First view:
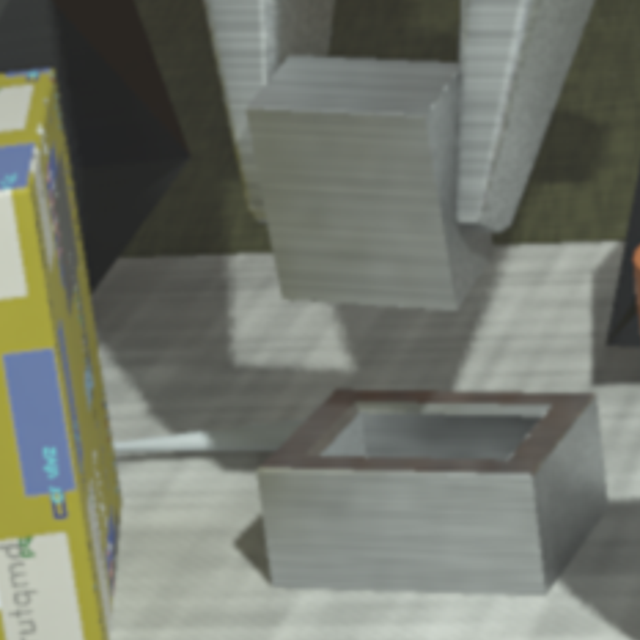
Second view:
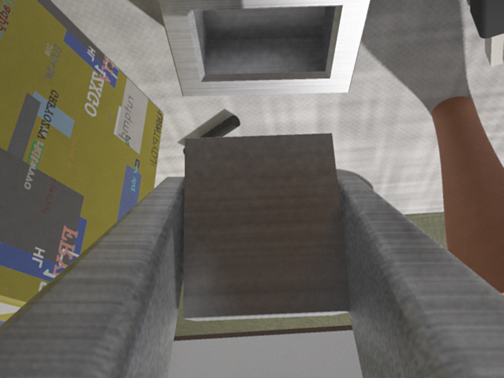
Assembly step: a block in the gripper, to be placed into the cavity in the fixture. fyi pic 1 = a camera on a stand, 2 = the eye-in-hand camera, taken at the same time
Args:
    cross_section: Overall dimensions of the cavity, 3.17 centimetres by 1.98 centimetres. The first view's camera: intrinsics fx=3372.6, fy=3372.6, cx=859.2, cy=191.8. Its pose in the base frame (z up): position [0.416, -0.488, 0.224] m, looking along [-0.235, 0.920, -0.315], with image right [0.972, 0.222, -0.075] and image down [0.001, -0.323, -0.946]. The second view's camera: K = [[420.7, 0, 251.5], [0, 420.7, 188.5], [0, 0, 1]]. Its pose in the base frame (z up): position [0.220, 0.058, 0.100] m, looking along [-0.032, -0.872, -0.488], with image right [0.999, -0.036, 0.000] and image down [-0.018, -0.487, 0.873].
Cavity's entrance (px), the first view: [429, 430]
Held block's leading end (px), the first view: [388, 277]
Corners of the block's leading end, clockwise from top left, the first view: [323, 244], [494, 254], [456, 311], [282, 300]
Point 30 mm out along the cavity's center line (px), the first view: [407, 255]
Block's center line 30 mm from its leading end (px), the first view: [359, 109]
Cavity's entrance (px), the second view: [264, 47]
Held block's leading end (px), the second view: [257, 152]
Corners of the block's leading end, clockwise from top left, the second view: [184, 137], [332, 132], [318, 165], [195, 169]
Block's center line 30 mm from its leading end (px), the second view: [264, 293]
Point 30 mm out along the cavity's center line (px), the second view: [266, 149]
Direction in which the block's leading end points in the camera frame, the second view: [-0.04, -0.95, 0.32]
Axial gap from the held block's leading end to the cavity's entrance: 28 mm
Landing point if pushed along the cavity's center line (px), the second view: [257, 60]
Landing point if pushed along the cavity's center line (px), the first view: [409, 439]

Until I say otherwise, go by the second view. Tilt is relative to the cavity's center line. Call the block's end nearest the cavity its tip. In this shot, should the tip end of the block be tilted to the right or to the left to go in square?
It should be tilted to the right.

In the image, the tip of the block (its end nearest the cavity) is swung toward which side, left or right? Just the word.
left

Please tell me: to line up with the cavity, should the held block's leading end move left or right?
Right

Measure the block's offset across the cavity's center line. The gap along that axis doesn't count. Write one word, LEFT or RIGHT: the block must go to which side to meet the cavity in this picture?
RIGHT

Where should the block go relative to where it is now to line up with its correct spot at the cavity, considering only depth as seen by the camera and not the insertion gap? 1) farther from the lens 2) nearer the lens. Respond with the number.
2

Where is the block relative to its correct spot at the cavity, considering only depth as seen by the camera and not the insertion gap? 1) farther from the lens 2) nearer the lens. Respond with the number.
1

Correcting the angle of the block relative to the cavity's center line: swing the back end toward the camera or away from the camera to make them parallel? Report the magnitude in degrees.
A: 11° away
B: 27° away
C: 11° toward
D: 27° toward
C

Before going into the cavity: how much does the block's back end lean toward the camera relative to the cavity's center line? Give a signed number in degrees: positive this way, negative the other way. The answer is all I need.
-11

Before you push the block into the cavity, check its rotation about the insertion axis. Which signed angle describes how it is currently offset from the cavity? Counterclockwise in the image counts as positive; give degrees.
-2°

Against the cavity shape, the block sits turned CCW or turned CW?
CW

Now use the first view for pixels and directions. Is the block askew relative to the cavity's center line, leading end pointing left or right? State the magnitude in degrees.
Right, 2°

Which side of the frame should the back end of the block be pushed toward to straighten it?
Right
